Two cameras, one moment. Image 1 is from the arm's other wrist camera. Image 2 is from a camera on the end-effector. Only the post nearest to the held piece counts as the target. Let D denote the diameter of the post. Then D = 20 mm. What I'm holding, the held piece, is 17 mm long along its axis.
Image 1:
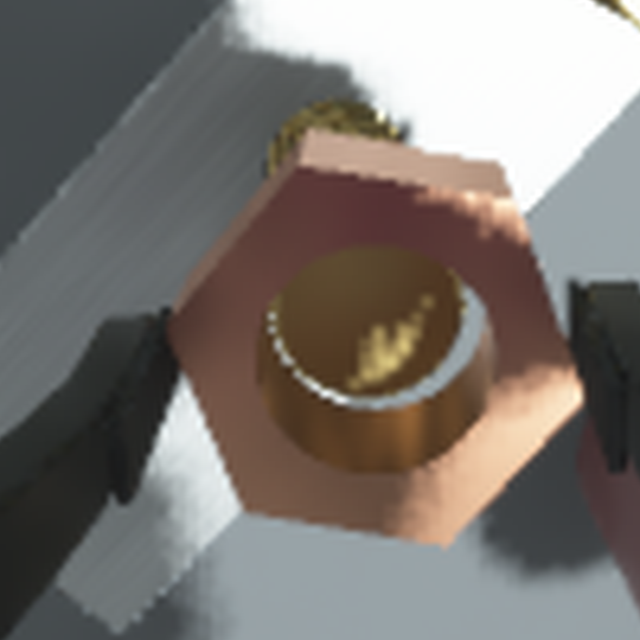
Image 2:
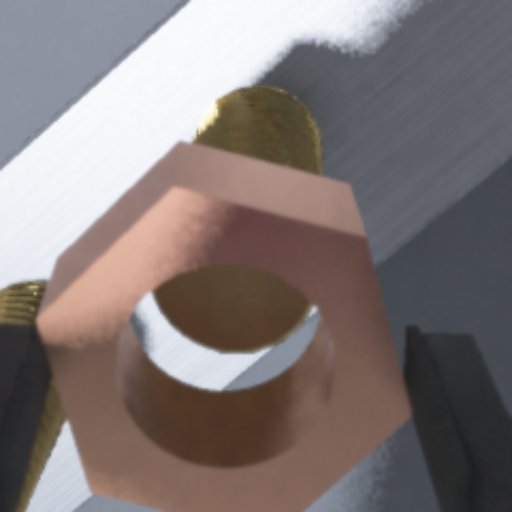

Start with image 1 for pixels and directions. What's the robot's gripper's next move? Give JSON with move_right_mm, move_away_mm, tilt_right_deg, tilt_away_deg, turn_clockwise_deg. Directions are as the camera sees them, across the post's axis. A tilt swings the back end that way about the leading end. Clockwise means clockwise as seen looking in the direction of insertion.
{"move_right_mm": -0.9, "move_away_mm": 1.6, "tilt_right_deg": 4, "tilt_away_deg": 3, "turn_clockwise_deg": 0}
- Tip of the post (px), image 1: (369, 311)
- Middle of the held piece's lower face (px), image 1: (377, 306)
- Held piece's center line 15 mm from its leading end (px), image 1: (376, 355)
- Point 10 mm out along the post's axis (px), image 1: (376, 345)
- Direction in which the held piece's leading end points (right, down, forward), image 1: [0.12, -0.25, 0.96]
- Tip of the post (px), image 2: (233, 272)
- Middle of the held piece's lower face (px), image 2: (224, 299)
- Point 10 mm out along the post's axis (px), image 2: (227, 304)
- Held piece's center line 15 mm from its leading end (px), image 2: (225, 358)
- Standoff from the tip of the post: 4 mm
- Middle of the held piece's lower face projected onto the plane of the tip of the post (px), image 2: (226, 287)
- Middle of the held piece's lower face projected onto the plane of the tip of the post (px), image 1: (374, 294)
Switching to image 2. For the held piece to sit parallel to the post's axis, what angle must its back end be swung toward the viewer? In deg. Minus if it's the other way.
1
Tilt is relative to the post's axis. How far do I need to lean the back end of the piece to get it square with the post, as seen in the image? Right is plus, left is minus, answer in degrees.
-5°
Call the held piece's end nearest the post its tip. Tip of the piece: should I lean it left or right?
Right.
